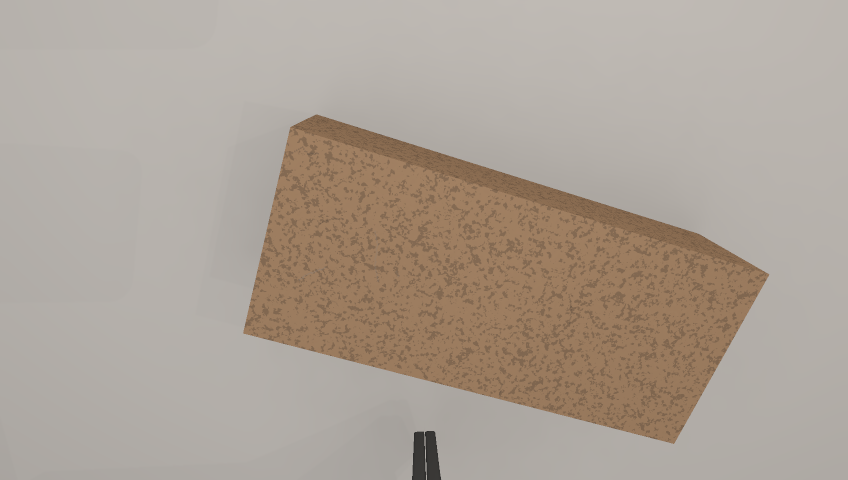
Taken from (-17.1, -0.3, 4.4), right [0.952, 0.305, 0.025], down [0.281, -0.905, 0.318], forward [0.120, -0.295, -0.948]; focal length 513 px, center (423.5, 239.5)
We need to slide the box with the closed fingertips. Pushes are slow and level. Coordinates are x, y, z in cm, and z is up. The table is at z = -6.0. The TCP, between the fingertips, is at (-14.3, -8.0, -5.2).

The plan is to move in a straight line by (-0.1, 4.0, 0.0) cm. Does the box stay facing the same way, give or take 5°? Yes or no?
Yes
